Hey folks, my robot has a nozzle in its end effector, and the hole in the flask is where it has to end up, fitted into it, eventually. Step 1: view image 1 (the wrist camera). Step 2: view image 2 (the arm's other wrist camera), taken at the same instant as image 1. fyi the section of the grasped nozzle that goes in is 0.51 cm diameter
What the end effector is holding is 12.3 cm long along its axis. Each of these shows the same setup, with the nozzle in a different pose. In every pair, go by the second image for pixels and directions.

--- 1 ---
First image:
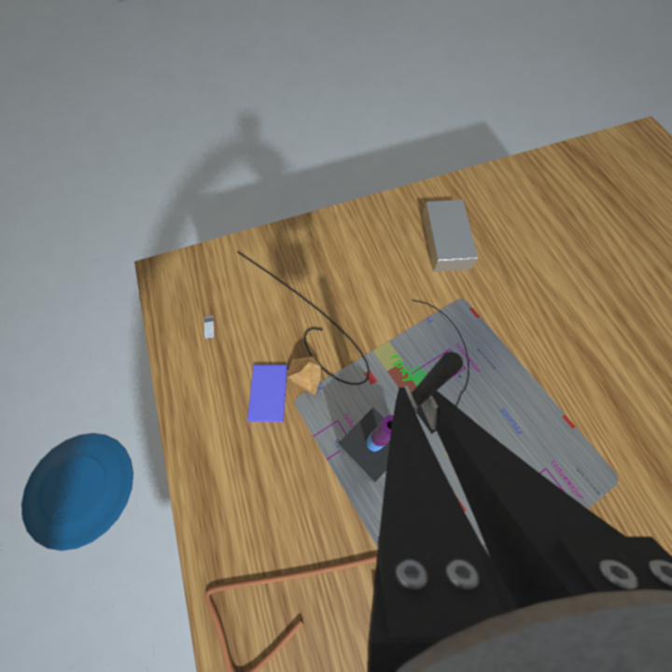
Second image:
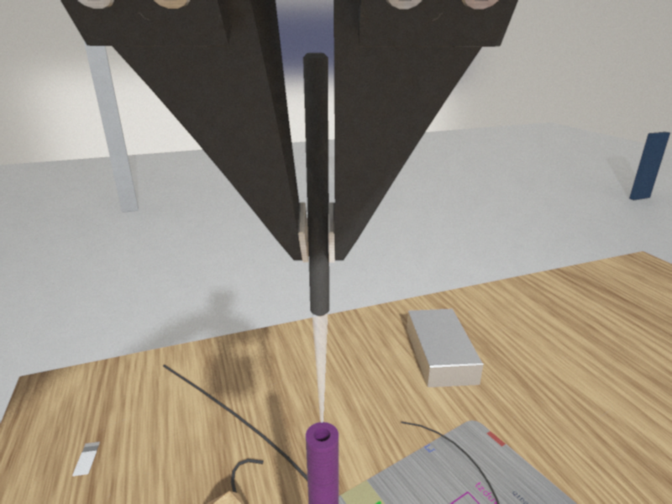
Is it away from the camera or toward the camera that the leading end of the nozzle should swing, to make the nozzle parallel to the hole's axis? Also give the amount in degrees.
0°
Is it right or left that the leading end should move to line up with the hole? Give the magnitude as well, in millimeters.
0.0 mm
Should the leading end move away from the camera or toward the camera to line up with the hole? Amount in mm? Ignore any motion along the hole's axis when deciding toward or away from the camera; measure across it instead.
0.1 mm toward
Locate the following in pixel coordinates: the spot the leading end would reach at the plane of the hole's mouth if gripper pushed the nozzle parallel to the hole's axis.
(322, 434)

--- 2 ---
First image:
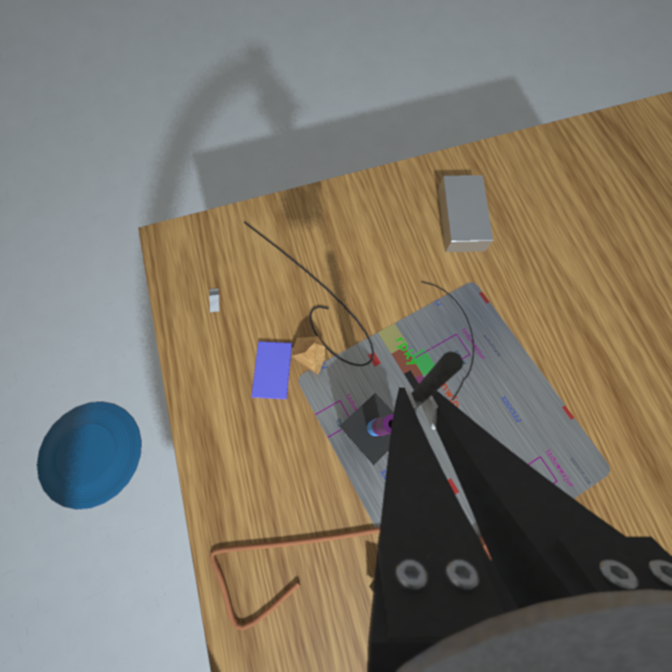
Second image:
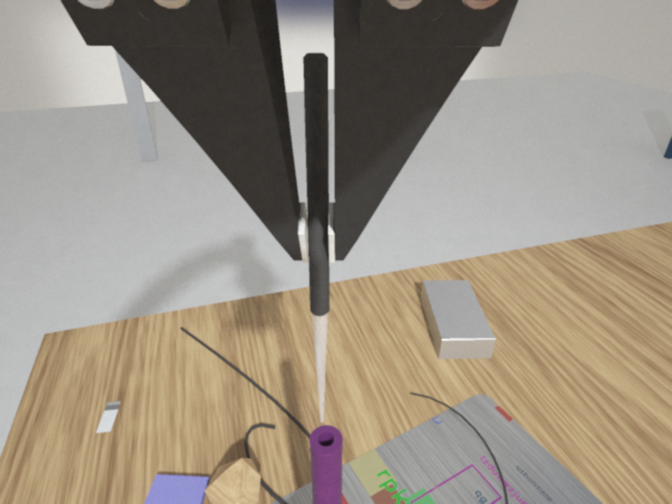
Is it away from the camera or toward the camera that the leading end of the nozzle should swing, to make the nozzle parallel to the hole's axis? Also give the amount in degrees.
6° away
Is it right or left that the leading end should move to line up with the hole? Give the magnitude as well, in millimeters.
1.4 mm right
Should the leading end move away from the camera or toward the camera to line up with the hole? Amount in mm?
0.3 mm toward
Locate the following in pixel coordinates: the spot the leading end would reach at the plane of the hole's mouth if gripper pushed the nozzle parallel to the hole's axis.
(322, 438)

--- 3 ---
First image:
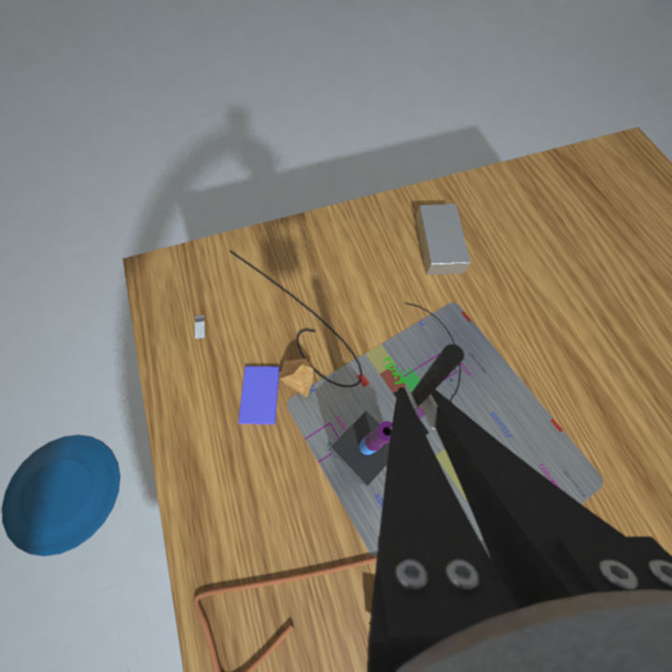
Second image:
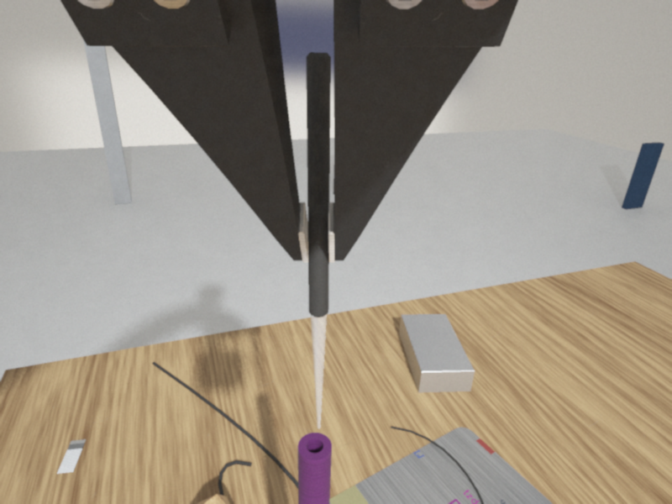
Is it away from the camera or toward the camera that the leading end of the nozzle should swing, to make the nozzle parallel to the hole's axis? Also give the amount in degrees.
3° away
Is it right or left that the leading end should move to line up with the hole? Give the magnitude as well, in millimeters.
1.3 mm left
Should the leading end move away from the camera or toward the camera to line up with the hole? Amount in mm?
0.7 mm toward
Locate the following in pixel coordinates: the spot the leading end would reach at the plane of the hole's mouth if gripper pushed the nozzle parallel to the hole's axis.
(318, 444)

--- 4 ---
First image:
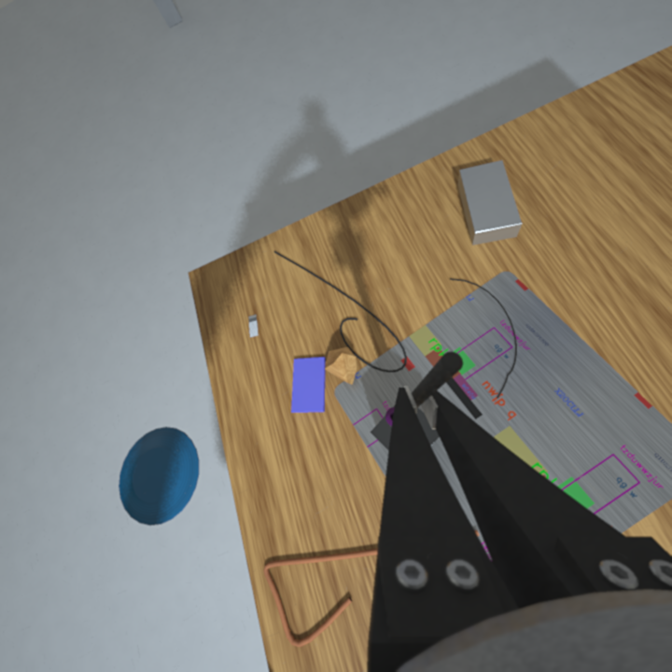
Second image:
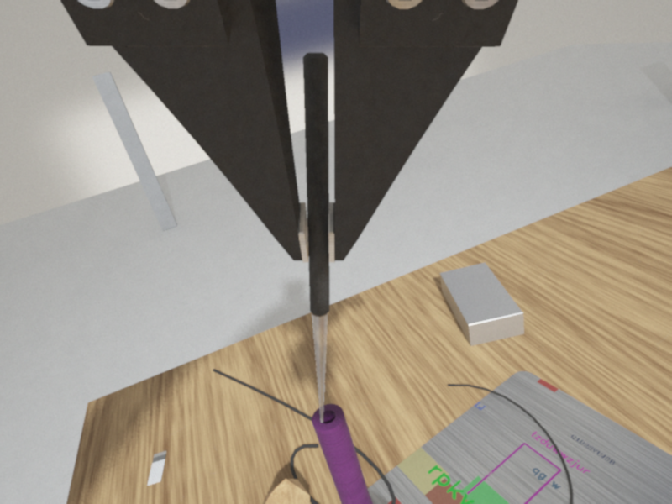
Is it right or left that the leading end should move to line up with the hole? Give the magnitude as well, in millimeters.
2.6 mm right
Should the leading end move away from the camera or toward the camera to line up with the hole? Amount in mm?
3.6 mm away
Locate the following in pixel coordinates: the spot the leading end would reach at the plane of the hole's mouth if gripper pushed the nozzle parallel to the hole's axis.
(323, 426)

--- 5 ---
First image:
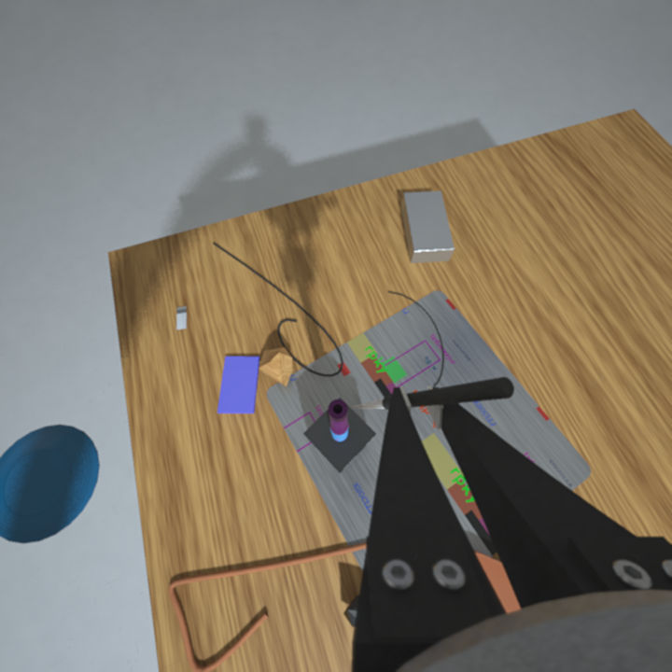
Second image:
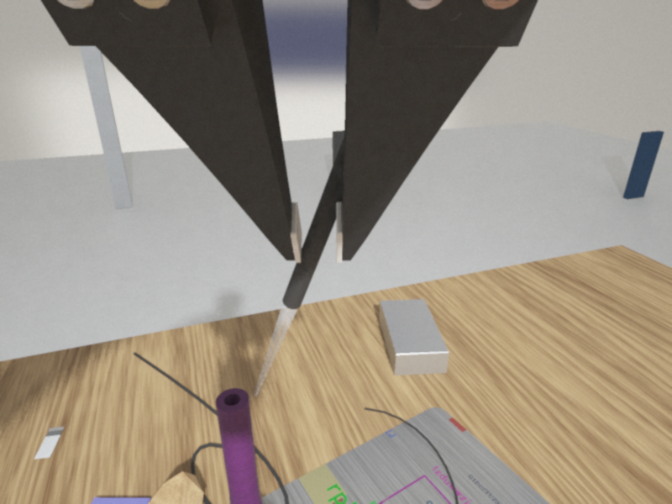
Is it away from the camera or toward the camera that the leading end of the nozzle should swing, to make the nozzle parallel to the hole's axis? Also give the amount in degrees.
13° toward
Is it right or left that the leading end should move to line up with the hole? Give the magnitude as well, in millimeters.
8.6 mm left
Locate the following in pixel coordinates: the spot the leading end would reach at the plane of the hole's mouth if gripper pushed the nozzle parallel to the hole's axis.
(255, 399)
